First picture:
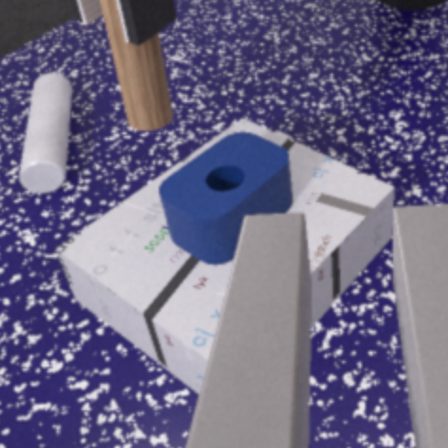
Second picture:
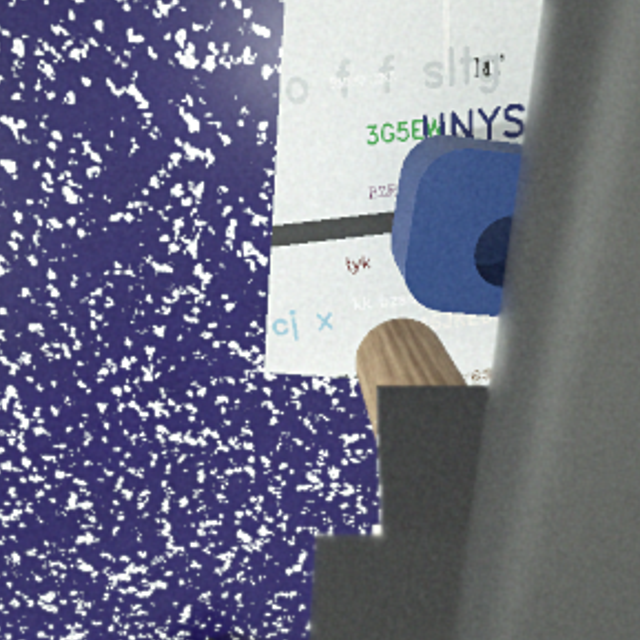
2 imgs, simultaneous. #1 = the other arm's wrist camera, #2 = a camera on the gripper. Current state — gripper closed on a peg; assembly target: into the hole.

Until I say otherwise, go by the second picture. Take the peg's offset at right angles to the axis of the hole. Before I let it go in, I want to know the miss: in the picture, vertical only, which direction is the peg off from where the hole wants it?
Down

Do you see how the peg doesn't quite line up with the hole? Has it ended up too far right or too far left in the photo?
It's ended up too far left.

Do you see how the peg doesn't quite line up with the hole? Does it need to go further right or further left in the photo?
It needs to go further right.

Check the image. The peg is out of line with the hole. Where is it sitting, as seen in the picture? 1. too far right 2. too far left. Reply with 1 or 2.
2
